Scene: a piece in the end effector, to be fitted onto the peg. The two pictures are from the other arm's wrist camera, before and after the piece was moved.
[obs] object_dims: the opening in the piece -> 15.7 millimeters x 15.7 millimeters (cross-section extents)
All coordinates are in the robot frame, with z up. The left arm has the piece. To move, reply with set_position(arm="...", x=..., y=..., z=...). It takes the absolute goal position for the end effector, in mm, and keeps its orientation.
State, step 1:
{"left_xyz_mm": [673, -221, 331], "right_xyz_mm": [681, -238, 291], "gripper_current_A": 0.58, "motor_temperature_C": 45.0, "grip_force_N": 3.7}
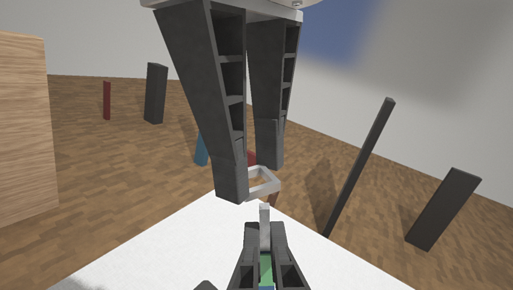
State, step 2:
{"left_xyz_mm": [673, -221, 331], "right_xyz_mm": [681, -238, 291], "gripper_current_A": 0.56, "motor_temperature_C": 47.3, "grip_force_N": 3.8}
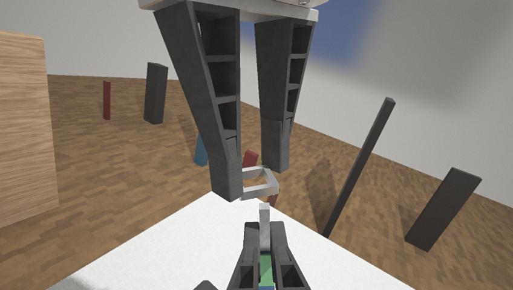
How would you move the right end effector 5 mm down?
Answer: set_position(arm="right", x=681, y=-238, z=286)
